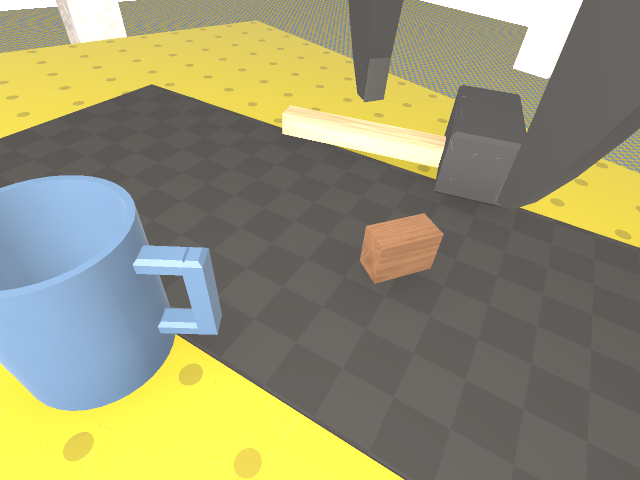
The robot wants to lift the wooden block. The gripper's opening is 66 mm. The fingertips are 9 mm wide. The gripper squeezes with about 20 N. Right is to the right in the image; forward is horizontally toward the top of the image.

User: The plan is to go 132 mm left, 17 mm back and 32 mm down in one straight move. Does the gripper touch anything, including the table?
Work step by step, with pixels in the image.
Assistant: Path of the gripper's tip: (428, 140) to (22, 231)
Height above the table: 128 mm to 96 mm
Nothing is in the way.
Answer: No.
